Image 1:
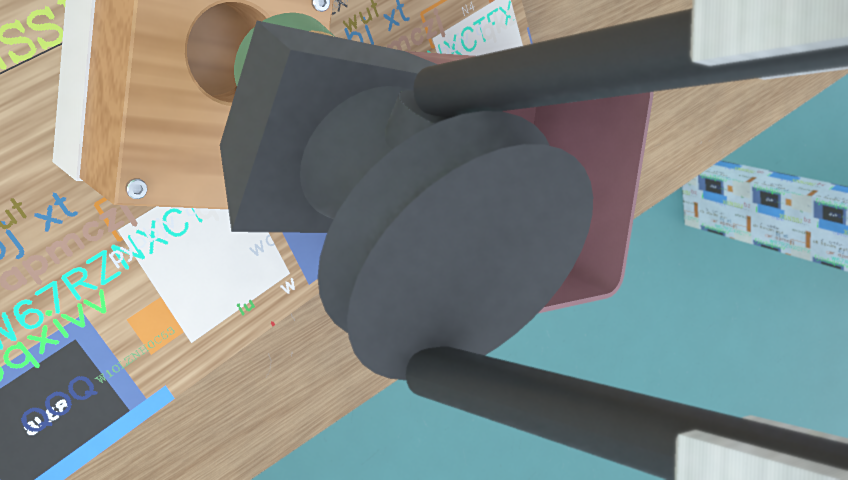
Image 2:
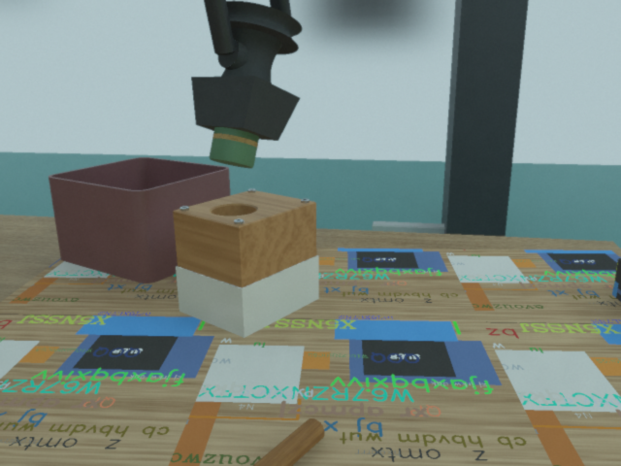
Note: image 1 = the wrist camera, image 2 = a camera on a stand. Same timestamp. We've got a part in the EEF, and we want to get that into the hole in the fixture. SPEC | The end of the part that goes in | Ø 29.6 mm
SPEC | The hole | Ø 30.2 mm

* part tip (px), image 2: [231, 163]
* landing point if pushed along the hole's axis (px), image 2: [233, 209]
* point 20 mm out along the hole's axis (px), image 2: [232, 180]
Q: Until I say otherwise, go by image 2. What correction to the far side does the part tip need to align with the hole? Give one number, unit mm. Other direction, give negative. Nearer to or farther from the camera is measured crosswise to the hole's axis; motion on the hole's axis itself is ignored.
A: -0.1
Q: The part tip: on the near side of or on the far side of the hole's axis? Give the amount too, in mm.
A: 0.1 mm to the far side
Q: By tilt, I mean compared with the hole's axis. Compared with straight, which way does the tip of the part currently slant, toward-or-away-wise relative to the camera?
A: Toward the camera
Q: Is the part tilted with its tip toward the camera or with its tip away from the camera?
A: It's tilted 15° with its tip toward the camera.
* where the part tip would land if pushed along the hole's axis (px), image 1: [237, 53]
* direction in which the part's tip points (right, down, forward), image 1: [-0.52, -0.58, 0.62]
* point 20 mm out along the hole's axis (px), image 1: [265, 58]
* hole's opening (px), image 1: [236, 53]
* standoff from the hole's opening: 30.9 mm
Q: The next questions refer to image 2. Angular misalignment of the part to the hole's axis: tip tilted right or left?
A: left
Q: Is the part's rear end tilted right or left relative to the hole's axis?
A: right
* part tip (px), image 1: [283, 62]
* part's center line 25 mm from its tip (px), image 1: [323, 105]
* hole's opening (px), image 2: [233, 209]
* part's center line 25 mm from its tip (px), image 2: [238, 125]
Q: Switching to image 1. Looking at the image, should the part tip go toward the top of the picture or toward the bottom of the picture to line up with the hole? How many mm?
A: 0.0 mm
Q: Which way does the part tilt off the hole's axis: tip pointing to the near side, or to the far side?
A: near side
